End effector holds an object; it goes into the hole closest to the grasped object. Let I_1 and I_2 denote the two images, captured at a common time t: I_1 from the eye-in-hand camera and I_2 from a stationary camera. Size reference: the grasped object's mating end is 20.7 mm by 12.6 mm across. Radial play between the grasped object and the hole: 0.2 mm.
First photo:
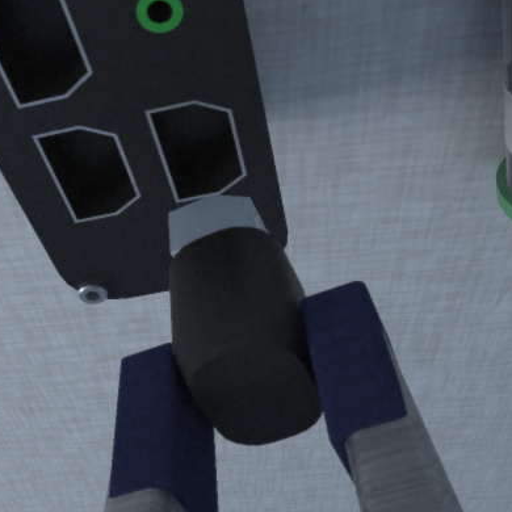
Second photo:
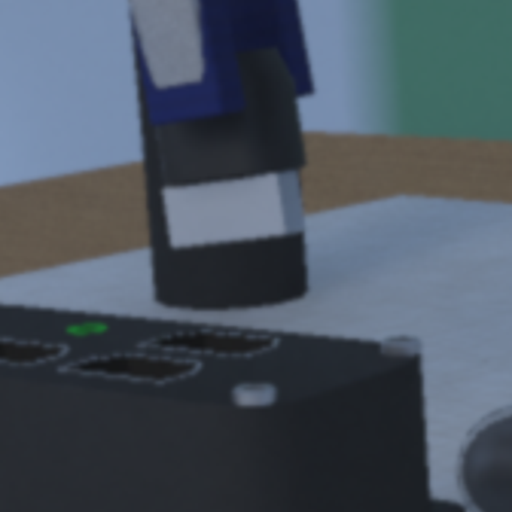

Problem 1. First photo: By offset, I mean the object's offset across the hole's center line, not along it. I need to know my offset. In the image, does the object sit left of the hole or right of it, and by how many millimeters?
Right of it, 3 mm
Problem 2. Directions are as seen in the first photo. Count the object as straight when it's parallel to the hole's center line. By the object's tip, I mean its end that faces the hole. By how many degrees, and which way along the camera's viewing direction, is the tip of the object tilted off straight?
8.1° away from the camera
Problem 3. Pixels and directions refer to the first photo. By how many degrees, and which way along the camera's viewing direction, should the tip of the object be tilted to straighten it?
8.1° toward the camera
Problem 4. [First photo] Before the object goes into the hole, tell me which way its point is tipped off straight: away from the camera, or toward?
Away
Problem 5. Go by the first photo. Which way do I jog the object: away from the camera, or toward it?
toward
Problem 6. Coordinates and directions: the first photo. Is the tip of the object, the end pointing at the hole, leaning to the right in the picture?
No
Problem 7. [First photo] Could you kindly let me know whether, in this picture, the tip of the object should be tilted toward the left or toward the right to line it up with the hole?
The tip should be tilted toward the right.
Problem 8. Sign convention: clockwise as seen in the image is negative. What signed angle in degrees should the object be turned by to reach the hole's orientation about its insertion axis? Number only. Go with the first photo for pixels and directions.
-11.6
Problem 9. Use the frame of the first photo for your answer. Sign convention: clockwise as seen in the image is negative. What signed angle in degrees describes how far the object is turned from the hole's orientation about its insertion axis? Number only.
11.6
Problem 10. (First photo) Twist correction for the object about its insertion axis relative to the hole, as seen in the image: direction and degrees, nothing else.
clockwise 11.6°
